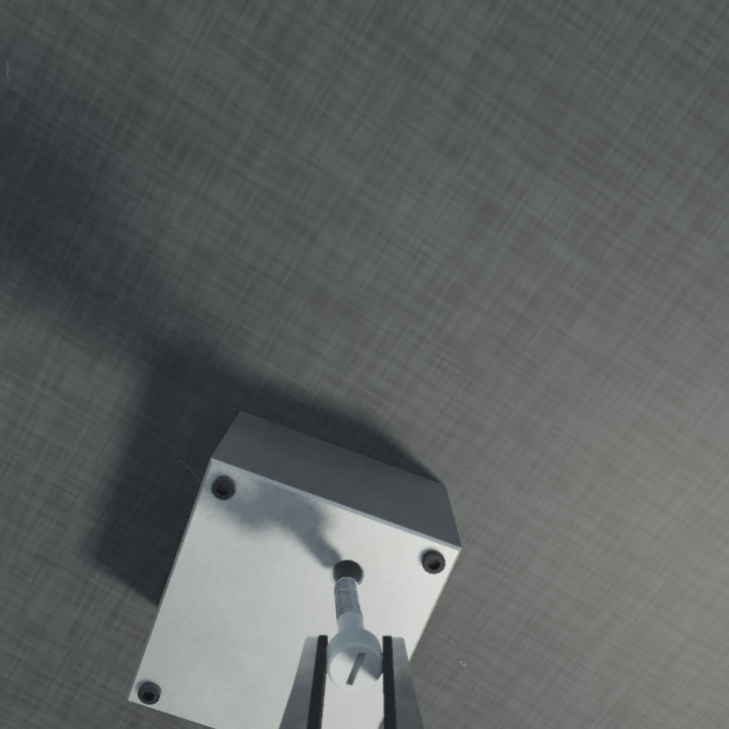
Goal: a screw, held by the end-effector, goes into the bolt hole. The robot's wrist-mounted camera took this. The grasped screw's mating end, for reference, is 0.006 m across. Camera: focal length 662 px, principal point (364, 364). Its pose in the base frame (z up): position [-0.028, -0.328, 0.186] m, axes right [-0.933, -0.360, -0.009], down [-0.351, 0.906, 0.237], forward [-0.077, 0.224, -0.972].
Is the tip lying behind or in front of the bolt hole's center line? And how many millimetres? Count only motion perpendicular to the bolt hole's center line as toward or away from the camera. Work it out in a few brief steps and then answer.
Tip at (346, 587), bolt hole at (347, 574)
Gap along the axis ≈ 6.4 mm
Pushed straight in, it lands at (347, 572)
Its miss has a component of 1.8 px toward the viewer
Scale that way ≈ 3.59 px/mm
Offset = 1.8 / 3.59 = 0.5 mm
So: in front, 0.5 mm

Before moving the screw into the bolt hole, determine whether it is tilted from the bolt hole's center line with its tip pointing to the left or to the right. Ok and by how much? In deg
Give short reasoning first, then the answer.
Tip at (346, 587)
20 mm back along its center line: (352, 641)
If it were straight, that would be at (342, 640)
The difference has a component of 9.7 px to the right
At about 4.75 px/mm, that's 9.7 / 4.75 = 2.0 mm
Its back end leans asin(2.0 / 20) = 6° that way, so its tip points to the left
So: left, 6°

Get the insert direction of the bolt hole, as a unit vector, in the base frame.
[0.00, 0.00, -1.00]

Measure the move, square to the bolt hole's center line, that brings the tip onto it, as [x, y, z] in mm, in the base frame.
[-0.2, 0.5, 0.0]

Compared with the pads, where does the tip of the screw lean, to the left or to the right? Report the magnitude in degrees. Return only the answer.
left, 6°

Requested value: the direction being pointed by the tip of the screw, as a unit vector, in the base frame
[0.10, 0.03, -0.99]

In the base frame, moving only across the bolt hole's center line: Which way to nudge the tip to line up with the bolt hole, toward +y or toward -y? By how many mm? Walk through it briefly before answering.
Move to the right ≈ 0.0 mm, along [-0.95, -0.30, 0.00]
Move away from the viewer ≈ 0.5 mm, along [-0.30, 0.95, 0.00]
y: 0.0 × -0.3 + 0.5 × 0.95 = 0.5 mm
So: +y, 0.5 mm
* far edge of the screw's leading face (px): (345, 598)
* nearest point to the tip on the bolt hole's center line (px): (346, 589)
